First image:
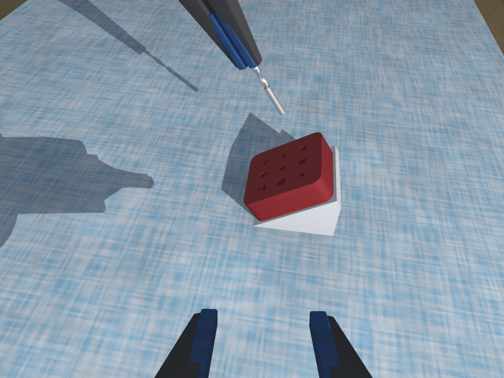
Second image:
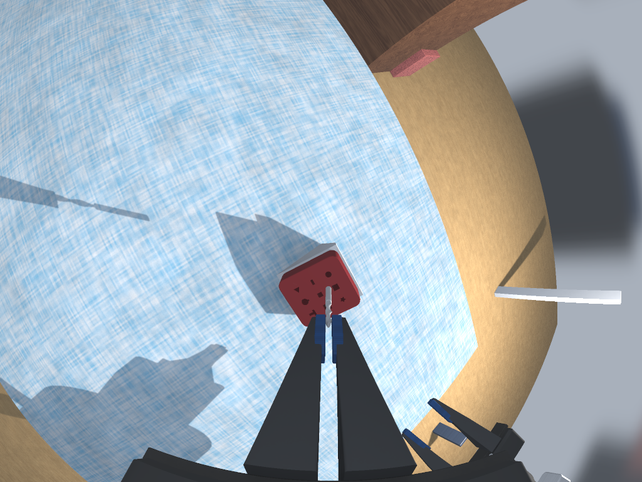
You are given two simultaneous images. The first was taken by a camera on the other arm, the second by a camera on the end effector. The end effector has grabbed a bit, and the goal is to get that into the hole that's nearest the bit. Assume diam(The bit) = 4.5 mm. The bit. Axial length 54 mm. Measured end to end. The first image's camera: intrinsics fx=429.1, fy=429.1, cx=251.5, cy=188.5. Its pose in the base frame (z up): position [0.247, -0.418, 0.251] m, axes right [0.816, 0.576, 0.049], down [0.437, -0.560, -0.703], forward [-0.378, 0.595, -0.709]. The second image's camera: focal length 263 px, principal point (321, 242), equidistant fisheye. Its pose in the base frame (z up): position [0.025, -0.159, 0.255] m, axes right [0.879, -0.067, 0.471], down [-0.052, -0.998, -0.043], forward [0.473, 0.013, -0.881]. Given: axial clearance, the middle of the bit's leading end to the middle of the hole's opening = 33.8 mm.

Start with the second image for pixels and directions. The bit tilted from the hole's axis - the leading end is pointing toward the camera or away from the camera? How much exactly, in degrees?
0 degrees
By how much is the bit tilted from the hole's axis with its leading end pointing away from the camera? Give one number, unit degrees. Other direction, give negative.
0
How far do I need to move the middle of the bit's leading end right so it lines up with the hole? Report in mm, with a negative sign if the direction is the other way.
0
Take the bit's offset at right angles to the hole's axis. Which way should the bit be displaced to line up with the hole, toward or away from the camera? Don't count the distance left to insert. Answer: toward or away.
away
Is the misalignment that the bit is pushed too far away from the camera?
No
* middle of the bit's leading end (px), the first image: (283, 113)
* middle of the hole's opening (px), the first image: (303, 148)
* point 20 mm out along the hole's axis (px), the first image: (291, 129)
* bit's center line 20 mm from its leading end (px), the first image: (269, 91)
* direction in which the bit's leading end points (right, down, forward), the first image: [0.51, 0.65, 0.56]
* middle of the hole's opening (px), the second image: (328, 274)
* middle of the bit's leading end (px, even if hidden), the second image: (328, 288)
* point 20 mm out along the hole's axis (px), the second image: (328, 283)
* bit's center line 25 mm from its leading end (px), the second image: (328, 303)
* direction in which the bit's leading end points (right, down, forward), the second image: [0.02, -0.25, 0.97]
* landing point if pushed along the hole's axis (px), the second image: (328, 273)
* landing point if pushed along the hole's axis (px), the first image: (304, 147)
